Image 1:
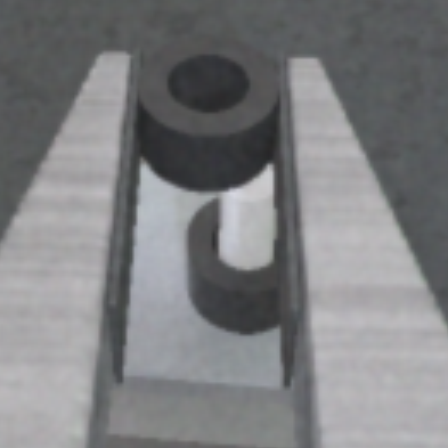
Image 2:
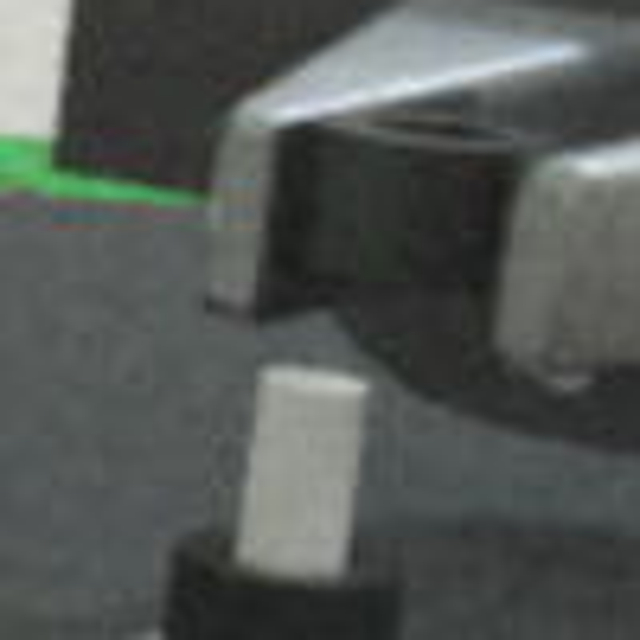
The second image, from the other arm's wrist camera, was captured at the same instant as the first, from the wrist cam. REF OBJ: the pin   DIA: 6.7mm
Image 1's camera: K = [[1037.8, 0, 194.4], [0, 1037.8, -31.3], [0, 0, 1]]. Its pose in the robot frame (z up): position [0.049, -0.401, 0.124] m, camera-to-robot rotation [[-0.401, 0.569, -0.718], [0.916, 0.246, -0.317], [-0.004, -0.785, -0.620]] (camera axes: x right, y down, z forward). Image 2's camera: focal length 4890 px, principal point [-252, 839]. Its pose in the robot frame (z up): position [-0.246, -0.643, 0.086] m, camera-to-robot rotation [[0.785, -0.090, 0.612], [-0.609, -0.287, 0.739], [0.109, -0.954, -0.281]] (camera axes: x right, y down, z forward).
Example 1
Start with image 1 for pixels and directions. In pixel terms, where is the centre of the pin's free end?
[249, 178]
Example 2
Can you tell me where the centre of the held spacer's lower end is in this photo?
[207, 141]
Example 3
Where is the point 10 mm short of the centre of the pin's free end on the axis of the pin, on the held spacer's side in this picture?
[252, 118]
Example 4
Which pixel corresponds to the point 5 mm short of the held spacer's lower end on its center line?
[207, 109]
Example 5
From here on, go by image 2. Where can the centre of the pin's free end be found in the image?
[315, 380]
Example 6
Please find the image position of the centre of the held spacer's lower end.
[413, 273]
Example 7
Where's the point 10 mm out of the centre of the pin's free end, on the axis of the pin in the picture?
[338, 224]
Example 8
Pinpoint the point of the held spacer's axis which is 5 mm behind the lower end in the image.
[424, 194]
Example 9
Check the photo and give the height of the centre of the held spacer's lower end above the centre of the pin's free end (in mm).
8
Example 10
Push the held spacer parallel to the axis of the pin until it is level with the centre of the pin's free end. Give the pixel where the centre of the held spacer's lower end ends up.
[395, 393]
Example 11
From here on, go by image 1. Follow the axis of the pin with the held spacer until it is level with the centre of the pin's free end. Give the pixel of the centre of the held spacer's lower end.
[207, 186]
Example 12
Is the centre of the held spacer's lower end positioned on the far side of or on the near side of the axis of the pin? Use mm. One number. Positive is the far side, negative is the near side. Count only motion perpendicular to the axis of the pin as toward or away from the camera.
-1
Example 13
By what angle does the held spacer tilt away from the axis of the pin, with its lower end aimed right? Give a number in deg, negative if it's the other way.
-1
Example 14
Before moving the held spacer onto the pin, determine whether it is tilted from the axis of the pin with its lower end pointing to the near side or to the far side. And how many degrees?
0 deg
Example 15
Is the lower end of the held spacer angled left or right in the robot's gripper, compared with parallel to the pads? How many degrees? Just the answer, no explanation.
0 deg
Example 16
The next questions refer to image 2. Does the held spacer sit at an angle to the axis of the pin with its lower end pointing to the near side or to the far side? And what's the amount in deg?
0 deg
